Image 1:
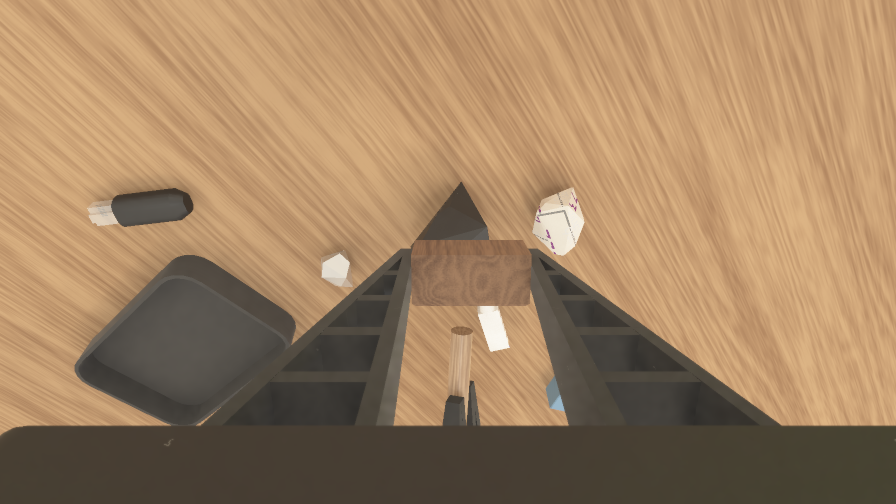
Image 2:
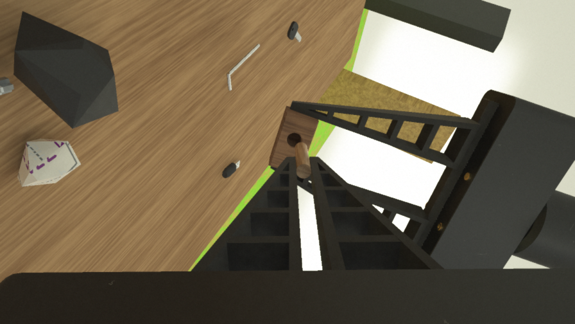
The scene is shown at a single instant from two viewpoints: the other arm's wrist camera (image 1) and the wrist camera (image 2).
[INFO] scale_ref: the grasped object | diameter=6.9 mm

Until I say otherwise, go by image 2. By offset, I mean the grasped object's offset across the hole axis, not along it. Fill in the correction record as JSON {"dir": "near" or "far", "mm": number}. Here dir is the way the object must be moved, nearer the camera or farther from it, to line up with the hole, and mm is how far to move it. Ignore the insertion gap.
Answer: {"dir": "near", "mm": 1.8}
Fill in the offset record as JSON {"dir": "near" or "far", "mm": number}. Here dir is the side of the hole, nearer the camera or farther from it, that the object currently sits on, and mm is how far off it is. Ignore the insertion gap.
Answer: {"dir": "far", "mm": 1.8}
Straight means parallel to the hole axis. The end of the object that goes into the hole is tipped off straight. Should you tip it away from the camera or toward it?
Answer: toward
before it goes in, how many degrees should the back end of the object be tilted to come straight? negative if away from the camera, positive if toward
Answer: -3°
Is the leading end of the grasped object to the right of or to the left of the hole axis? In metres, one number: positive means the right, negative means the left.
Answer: +0.0036
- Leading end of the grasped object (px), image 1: (461, 330)
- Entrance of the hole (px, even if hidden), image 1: (460, 296)
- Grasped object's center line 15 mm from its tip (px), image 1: (459, 374)
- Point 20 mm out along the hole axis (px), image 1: (460, 354)
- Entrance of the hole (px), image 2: (294, 140)
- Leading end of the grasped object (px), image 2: (301, 148)
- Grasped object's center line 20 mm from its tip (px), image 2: (302, 159)
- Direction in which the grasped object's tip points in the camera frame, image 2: [0.00, -0.31, 0.95]
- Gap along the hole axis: 0.0101 m
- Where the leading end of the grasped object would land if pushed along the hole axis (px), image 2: (300, 142)
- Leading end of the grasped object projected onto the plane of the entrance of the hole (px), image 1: (462, 300)
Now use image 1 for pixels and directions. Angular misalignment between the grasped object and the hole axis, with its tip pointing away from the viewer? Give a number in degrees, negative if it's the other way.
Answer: -1
